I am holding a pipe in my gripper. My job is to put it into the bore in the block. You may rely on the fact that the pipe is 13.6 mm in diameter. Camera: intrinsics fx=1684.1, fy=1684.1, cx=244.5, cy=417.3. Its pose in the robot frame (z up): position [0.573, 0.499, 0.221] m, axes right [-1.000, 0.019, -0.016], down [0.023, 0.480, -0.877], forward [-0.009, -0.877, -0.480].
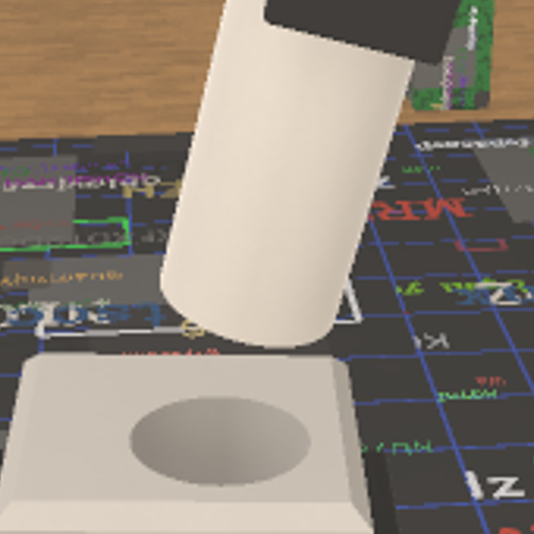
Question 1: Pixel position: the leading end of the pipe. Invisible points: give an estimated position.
(247, 297)

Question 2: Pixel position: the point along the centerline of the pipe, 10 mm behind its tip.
(279, 179)

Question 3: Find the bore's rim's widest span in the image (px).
180 px

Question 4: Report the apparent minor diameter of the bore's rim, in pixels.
89 px

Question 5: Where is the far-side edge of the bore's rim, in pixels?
(221, 396)

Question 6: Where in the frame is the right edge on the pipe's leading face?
(334, 315)

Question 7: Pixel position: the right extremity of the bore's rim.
(310, 440)

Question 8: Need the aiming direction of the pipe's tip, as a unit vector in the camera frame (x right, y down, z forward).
[-0.23, 0.81, 0.54]

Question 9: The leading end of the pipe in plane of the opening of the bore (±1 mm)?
No

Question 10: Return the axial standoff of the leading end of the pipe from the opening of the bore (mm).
12.3 mm

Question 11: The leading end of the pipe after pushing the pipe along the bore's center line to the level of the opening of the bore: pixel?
(244, 439)

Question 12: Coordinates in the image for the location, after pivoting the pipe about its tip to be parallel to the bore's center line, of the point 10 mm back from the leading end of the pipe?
(250, 171)

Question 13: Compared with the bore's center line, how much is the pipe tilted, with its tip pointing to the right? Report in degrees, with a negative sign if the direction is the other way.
-12

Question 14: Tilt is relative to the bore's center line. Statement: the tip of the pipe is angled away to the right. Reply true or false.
false

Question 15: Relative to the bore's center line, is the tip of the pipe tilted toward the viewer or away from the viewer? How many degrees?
Away, 5°

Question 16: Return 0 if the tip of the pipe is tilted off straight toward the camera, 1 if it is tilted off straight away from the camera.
1

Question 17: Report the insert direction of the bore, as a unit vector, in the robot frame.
[0.03, 0.00, -1.00]

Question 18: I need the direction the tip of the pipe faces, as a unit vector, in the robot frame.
[0.24, -0.09, -0.97]
